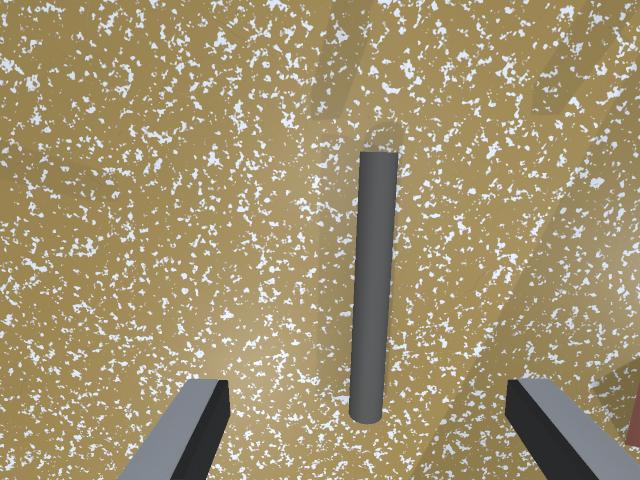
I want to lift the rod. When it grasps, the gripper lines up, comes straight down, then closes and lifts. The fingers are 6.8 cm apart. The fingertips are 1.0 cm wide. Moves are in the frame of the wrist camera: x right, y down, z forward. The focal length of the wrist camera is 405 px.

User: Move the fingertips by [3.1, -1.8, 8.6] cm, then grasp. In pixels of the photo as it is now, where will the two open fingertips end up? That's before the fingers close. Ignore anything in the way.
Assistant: [338, 286] and [487, 285]

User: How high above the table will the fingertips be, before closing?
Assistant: 0.9 cm

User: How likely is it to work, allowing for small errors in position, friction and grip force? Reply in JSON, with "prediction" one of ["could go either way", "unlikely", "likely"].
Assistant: {"prediction": "likely"}
